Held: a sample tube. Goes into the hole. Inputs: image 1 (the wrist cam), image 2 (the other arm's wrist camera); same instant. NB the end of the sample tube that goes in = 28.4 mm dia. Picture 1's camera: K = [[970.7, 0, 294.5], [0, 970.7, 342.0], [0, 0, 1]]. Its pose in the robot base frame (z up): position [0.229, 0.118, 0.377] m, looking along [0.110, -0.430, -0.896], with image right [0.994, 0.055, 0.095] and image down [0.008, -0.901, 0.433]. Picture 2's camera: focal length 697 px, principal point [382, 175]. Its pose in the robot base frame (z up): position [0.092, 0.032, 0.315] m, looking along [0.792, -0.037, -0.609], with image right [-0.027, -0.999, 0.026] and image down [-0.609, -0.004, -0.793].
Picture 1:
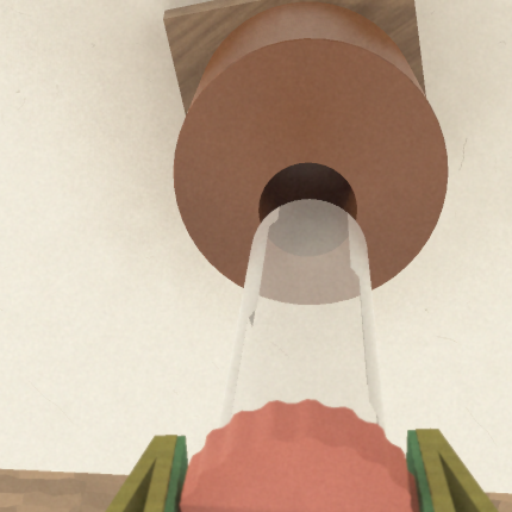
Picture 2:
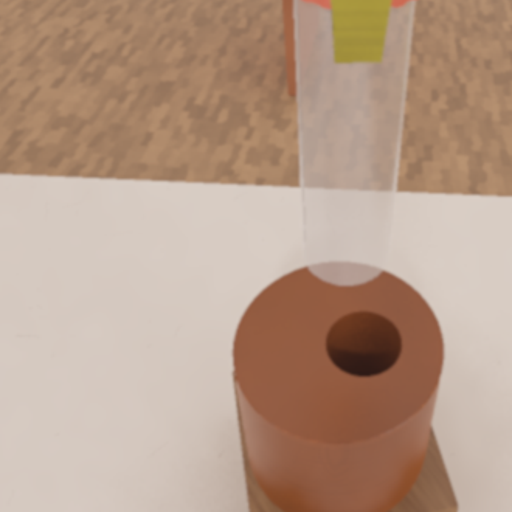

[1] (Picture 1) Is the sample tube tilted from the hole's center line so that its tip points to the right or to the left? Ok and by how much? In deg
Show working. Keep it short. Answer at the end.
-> Tip at [309, 253]
50 mm back along its center line: [305, 346]
If it were straight, that would be at [312, 345]
The difference has a component of 7.1 px to the left
At about 5.01 px/mm, that's 7.1 / 5.01 = 1.4 mm
Its tail end leans asin(1.4 / 50) = 2° that way, so its tip points to the right
Final answer: 2° right
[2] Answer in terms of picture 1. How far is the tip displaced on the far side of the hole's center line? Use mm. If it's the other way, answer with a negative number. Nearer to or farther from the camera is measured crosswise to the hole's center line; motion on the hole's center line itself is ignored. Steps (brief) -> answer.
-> Picture 1: tip at [309, 253], hole at [307, 210]
Picture 2: tip at [346, 252], hole at [363, 342]
Let g be the gap along the axis, d the offset away from picture 1's camera, and s the offset to the right in picture 1
s ≈ 0.0 mm
In picture 1 it looks 10.3 mm out along the axis: 0.33 g + 0.95 d = 10.3
In picture 2 it looks 28.6 mm out along the axis: 0.55 g + 0.13 d + 0.82 s = 28.6
Solving: g = 53.9 mm, d = -7.9 mm
Final answer: -7.9
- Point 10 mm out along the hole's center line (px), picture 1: [308, 222]
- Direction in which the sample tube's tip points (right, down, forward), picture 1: [0.03, -0.45, 0.89]
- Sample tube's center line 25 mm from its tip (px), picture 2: [348, 200]
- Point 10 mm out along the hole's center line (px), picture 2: [364, 327]
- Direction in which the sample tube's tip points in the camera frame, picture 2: [-0.06, 0.71, 0.70]
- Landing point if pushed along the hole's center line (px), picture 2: [344, 344]
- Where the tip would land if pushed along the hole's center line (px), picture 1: [306, 186]
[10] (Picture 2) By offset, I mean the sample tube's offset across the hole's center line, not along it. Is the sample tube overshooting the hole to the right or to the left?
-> left
